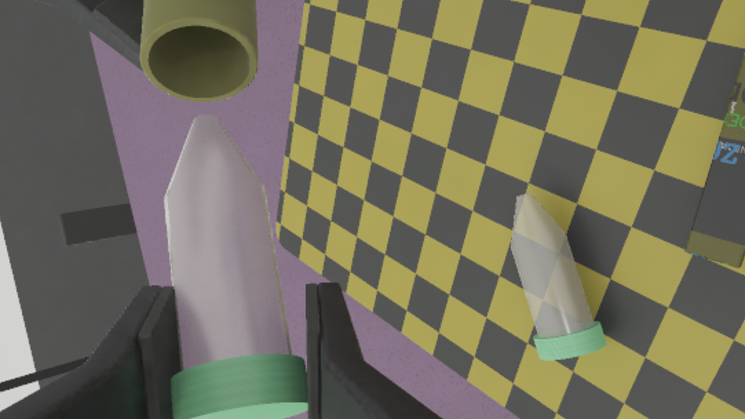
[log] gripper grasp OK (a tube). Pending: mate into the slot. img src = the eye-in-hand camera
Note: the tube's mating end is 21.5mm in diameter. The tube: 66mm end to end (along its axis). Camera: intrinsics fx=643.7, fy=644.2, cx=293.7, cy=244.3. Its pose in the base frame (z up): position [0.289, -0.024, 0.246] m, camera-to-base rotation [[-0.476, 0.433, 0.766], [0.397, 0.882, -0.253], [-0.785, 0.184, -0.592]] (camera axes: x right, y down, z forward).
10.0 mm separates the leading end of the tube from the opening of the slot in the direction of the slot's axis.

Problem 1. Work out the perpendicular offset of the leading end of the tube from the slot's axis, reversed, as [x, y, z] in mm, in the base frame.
[-6.2, -1.5, 3.5]

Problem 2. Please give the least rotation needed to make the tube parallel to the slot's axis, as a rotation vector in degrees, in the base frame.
[8, -1, 2]

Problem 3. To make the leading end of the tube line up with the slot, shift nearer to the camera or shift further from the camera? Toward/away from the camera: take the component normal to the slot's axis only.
nearer

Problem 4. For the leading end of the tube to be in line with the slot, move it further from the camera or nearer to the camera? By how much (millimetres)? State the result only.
7 mm nearer

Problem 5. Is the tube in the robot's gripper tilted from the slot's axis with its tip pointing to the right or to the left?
left

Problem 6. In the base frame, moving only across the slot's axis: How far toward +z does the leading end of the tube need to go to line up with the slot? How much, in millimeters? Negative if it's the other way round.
4

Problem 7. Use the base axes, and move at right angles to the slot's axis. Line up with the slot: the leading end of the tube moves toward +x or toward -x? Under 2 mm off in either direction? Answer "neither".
-x

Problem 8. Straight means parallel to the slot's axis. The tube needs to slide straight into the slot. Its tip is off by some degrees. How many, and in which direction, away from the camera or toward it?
5 degrees, toward the camera.

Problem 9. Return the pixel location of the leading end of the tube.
[205, 121]

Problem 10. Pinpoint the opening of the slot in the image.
[199, 64]

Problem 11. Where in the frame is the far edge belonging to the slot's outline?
[199, 98]

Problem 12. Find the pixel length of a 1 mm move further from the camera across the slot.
3.2

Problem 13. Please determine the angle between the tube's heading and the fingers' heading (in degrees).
50

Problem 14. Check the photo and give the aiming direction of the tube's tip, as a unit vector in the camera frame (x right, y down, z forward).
[-0.16, -0.91, 0.37]

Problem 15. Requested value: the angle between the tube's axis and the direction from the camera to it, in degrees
56

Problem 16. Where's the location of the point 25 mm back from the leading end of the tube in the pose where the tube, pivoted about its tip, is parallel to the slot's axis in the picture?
[204, 217]

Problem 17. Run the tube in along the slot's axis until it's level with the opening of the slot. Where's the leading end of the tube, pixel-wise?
[205, 86]
